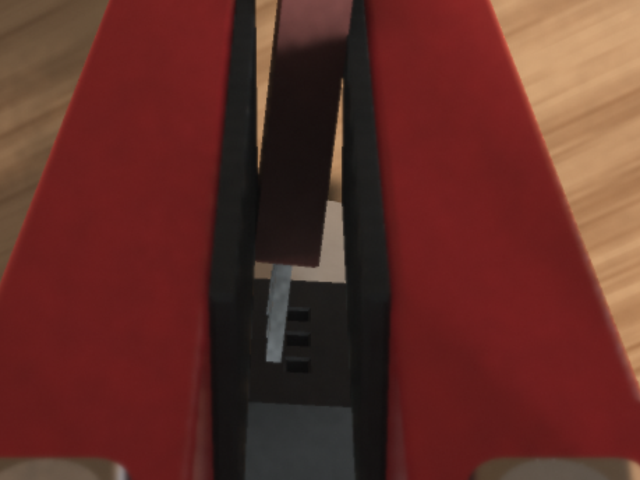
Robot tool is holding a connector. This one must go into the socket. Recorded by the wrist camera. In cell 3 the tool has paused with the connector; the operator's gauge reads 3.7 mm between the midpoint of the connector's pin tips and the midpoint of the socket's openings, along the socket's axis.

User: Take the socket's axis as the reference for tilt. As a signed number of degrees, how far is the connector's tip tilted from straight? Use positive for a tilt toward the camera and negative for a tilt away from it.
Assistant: +5°
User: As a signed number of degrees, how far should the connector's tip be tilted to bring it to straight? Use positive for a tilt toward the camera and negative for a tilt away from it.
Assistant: -5°
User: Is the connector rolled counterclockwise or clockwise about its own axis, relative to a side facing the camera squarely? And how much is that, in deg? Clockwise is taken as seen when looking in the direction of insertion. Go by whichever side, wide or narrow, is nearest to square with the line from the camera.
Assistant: 3° counterclockwise
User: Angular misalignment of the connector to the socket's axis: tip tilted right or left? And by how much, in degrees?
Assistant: 3° left
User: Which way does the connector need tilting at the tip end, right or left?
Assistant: Right
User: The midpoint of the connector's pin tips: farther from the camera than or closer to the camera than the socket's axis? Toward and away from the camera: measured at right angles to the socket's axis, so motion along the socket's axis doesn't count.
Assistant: Closer
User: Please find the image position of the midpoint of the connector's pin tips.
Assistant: (273, 334)
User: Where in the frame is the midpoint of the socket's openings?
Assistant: (297, 338)
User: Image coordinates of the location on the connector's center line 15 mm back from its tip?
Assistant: (296, 144)
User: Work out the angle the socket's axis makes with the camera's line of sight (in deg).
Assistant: 57
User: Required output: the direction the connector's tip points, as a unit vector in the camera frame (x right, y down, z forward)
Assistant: [-0.11, 0.94, 0.33]
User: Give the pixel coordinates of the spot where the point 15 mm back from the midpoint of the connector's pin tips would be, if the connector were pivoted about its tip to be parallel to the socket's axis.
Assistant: (286, 151)
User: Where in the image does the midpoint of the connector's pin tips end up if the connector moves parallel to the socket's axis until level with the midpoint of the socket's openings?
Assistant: (270, 376)
